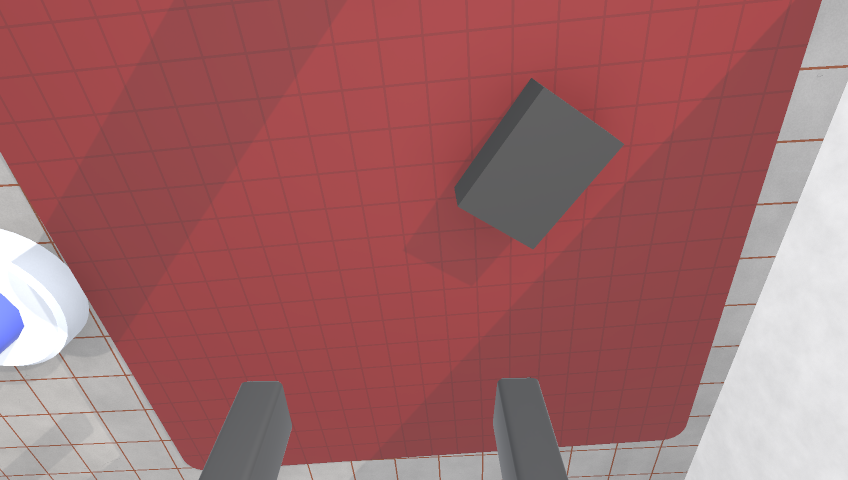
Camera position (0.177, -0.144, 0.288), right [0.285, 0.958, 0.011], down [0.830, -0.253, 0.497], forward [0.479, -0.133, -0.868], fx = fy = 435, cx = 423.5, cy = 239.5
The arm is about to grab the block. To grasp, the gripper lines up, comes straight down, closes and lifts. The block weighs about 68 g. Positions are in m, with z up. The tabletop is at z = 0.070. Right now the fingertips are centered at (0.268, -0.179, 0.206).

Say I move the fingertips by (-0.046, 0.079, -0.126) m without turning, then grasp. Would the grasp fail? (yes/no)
yes

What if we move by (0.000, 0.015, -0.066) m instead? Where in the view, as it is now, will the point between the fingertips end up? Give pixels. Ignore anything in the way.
(436, 257)

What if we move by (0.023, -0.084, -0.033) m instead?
(211, 413)

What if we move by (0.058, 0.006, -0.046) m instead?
(453, 398)

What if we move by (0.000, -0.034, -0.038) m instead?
(307, 332)

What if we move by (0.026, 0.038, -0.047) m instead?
(514, 323)
